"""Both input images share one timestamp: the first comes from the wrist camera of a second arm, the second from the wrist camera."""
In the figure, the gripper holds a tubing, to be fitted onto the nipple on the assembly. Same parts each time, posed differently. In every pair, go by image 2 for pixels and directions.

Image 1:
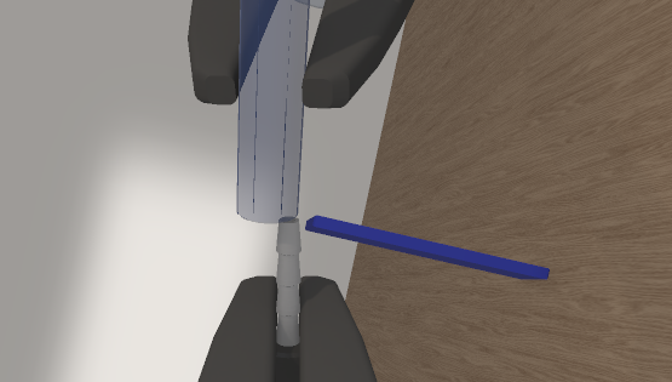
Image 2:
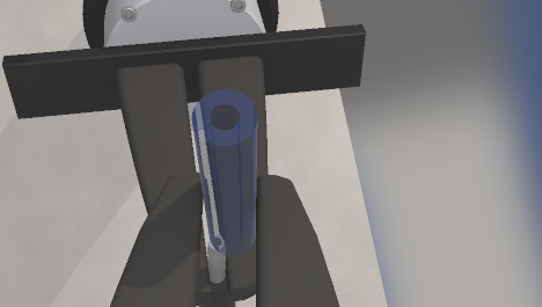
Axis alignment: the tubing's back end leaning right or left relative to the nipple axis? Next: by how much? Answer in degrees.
2.4° left
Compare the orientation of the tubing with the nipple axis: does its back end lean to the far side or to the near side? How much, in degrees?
0.3° to the far side
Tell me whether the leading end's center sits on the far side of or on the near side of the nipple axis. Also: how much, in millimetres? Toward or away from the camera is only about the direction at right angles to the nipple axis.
1.4 mm to the far side
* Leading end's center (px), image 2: [232, 234]
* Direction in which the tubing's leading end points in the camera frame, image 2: [0.01, 0.41, 0.91]

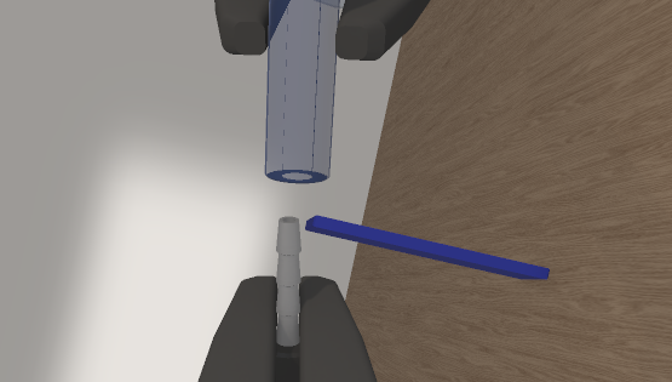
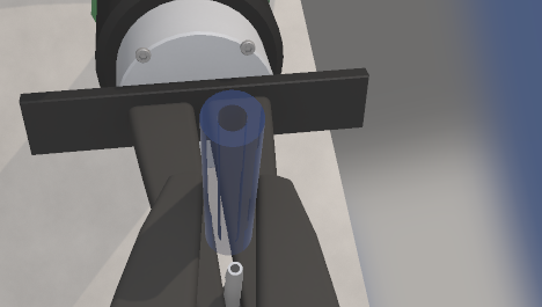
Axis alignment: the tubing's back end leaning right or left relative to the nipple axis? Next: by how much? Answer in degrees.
0.9° left
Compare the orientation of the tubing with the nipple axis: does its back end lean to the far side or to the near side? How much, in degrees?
4.2° to the near side
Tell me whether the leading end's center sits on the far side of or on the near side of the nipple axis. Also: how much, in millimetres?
4.2 mm to the far side
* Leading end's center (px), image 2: [228, 233]
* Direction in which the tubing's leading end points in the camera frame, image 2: [-0.03, 0.41, 0.91]

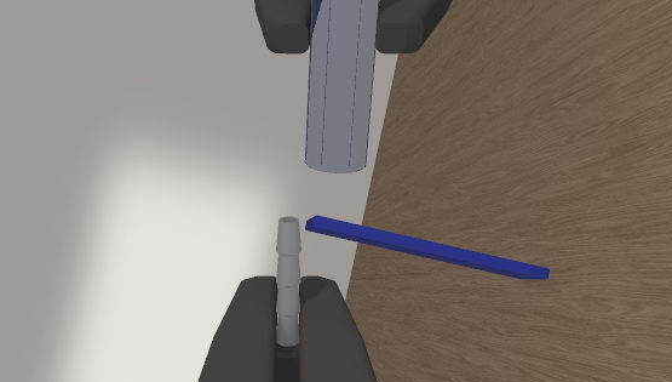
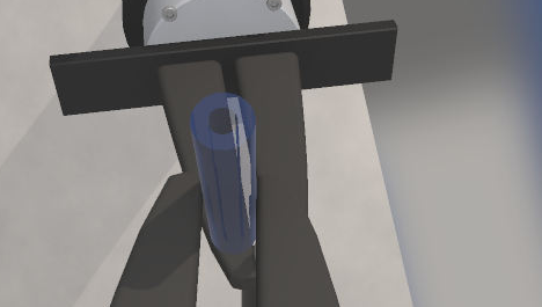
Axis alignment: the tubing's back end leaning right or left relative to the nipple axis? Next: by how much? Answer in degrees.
1.5° left
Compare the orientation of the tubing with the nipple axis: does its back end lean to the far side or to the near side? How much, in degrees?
0.6° to the near side
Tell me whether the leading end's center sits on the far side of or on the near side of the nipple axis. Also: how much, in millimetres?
4.2 mm to the near side
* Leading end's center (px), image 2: [233, 232]
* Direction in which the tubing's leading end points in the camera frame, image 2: [0.02, 0.39, 0.92]

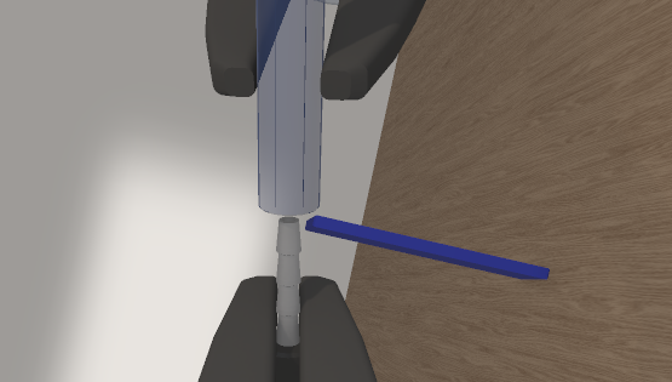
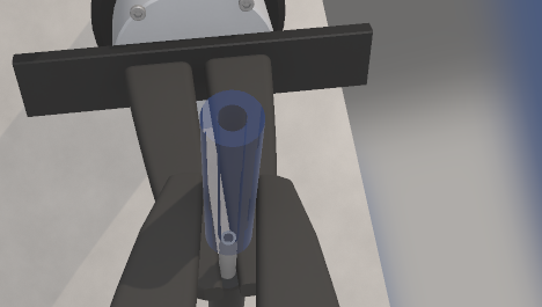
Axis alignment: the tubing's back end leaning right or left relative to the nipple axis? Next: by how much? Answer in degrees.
0.0°
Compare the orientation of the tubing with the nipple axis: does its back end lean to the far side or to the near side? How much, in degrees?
0.0°
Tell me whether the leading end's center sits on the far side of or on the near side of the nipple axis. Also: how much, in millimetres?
0.0 mm
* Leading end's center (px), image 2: [228, 233]
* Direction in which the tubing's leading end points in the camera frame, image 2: [-0.03, 0.41, 0.91]
